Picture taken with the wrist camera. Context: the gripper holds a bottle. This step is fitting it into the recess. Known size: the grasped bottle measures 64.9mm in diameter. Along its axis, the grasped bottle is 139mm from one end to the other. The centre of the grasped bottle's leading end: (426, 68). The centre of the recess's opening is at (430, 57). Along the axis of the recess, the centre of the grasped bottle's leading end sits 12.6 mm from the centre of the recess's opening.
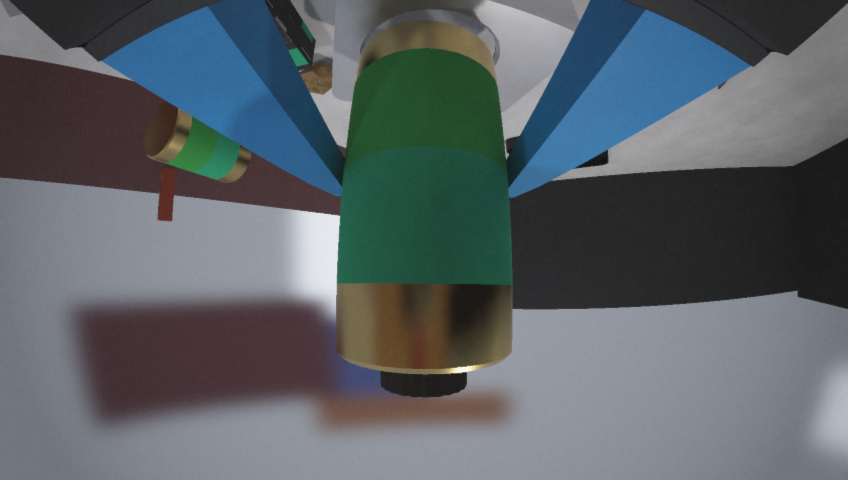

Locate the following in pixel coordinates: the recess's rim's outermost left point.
(365, 62)
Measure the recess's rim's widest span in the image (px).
132 px
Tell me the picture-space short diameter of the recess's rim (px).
77 px
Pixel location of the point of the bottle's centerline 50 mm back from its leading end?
(425, 158)
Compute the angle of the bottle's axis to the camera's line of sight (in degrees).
47.8°
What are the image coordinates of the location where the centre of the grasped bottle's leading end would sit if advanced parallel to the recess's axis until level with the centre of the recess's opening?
(425, 48)
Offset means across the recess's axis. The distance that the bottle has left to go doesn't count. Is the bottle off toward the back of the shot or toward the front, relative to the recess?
Toward the front
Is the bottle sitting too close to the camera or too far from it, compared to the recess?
Too close
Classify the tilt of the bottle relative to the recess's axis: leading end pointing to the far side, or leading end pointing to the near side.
Far side
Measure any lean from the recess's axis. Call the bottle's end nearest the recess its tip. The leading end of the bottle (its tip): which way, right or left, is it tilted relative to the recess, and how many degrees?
Right, 2.2°
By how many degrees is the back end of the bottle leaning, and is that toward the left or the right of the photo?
2.2°, toward the left.
